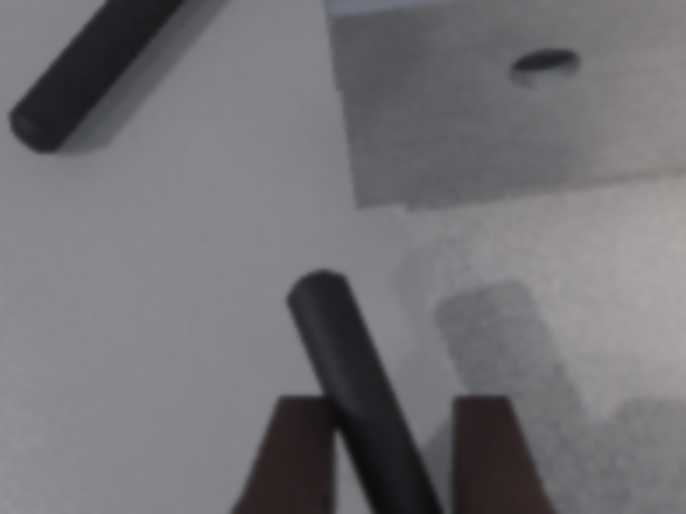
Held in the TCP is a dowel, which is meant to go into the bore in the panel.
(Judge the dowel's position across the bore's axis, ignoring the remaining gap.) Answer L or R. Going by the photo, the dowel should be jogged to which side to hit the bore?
R
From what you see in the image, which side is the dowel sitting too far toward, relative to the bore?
The left
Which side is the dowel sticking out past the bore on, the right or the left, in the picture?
left
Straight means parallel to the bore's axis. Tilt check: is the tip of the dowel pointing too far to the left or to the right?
left
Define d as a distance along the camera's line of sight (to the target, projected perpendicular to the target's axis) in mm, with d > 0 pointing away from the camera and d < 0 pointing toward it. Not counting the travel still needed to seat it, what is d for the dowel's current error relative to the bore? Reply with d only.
15.4
